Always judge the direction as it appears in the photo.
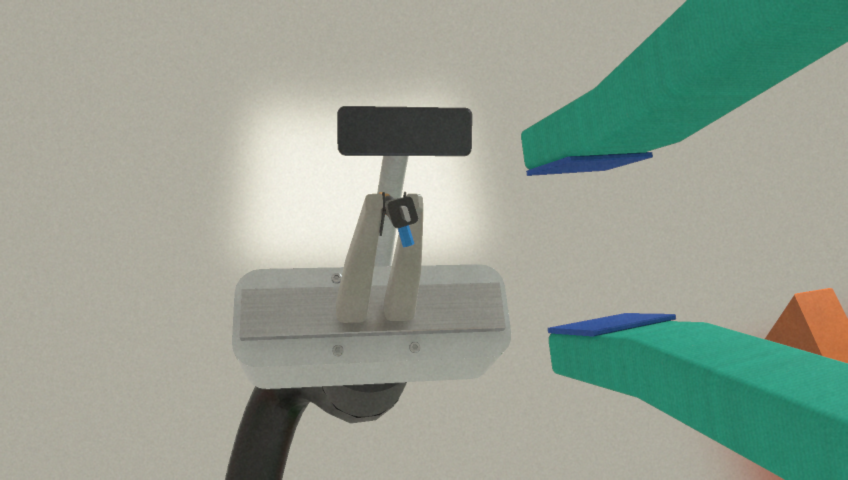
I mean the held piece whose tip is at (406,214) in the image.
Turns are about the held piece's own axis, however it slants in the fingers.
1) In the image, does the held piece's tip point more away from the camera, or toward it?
Toward

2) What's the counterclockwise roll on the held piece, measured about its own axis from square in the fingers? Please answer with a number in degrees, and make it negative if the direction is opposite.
17
